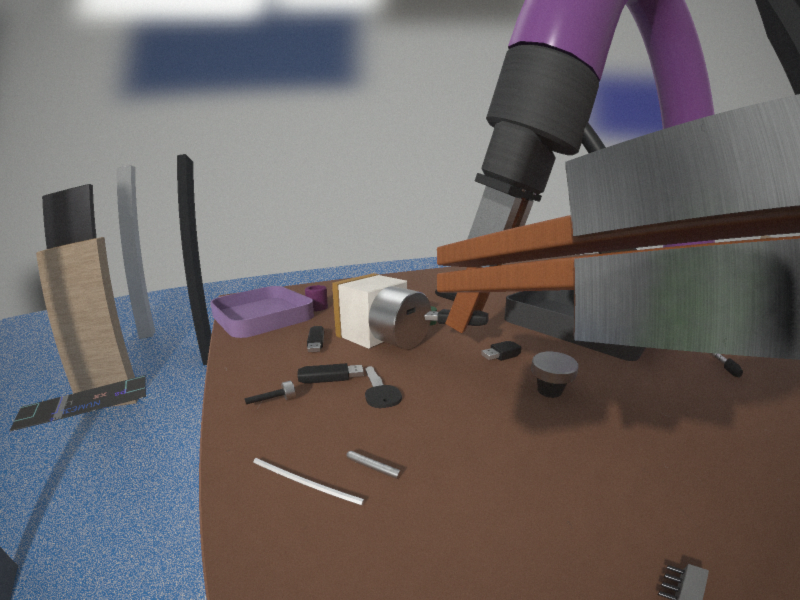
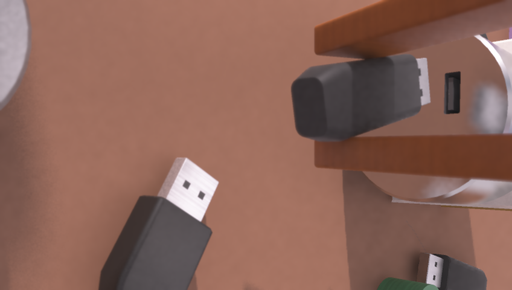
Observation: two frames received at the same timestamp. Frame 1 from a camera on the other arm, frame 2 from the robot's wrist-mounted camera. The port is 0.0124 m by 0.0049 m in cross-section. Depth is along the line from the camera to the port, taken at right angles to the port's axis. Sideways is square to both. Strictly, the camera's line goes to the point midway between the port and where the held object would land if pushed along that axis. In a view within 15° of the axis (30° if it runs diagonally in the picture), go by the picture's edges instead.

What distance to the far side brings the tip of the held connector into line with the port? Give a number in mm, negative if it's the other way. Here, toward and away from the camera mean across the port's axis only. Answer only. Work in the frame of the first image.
0.0
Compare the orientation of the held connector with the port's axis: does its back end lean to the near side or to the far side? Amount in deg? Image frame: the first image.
Far side, 14°
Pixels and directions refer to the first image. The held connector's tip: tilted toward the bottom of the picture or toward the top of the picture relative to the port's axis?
Down
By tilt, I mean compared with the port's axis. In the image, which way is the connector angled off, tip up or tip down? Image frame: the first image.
Tip down
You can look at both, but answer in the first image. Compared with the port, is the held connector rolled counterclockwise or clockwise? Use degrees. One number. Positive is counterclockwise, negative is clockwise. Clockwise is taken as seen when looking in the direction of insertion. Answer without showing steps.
-1
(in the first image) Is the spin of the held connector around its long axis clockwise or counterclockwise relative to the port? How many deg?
Clockwise, 1°
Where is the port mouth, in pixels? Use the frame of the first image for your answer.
(410, 311)
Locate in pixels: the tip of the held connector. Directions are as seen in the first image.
(427, 315)
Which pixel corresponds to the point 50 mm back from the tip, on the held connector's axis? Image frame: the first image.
(483, 318)
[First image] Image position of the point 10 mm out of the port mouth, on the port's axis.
(419, 313)
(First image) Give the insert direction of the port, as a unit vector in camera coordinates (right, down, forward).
[-0.75, -0.19, 0.64]
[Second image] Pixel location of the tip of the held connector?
(420, 81)
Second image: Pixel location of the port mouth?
(452, 92)
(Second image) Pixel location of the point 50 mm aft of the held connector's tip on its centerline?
(317, 105)
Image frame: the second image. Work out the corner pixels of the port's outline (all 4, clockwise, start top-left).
(444, 73), (460, 71), (459, 113), (443, 114)
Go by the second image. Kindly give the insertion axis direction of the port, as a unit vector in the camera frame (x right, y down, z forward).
[0.72, 0.10, 0.69]
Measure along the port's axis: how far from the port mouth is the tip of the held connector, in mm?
18.3 mm
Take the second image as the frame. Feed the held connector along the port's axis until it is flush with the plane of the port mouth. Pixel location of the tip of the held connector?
(452, 93)
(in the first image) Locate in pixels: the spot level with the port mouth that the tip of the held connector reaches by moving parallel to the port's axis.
(411, 311)
